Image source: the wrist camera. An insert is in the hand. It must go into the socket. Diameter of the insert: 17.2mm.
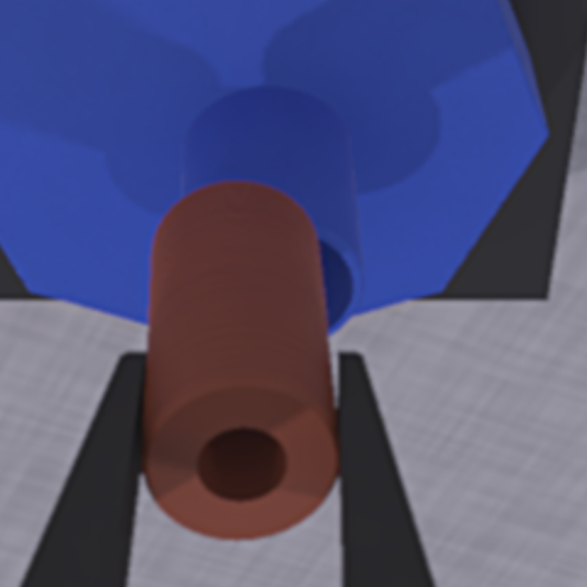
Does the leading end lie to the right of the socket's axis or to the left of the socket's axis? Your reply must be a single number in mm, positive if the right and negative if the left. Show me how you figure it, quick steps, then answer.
Leading end at (235, 253), socket at (271, 289)
Gap along the axis ≈ 2.8 mm
Pushed straight in, it lands at (235, 233)
Its miss has a component of 35.6 px to the left
Scale that way ≈ 9.48 px/mm
Offset = 35.6 / 9.48 = 3.8 mm
So: -3.8

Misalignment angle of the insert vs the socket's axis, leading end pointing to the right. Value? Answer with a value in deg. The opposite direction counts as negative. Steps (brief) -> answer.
Leading end at (235, 253)
30 mm back along its center line: (242, 464)
If it were straight, that would be at (237, 511)
The difference has a component of 6.0 px to the right
At about 11.6 px/mm, that's 6.0 / 11.6 = 0.5 mm
Its back end leans asin(0.5 / 30) = 1° that way, so its leading end points to the left
So: -1

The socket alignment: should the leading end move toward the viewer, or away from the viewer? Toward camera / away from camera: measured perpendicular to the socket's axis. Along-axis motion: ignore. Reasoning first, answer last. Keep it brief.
Leading end at (235, 253), socket at (271, 289)
Gap along the axis ≈ 2.8 mm
Pushed straight in, it lands at (235, 233)
Its miss has a component of 57.5 px toward the viewer
Scale that way ≈ 6.93 px/mm
Offset = 57.5 / 6.93 = 8.3 mm
So: Away

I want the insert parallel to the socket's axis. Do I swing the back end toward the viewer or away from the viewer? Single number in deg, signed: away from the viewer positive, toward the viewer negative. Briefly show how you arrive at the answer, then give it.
If it were straight, the insert would be seen about 46° from end-on
It's seen about 35° from end-on
Its back end leans 46 - 35 = 11° toward the viewer, so its leading end points away from the viewer
So: 11
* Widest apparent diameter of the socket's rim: 164 px
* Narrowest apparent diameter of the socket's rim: 118 px
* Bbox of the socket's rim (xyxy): [190, 229, 353, 347]
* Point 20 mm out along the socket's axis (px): (277, 449)
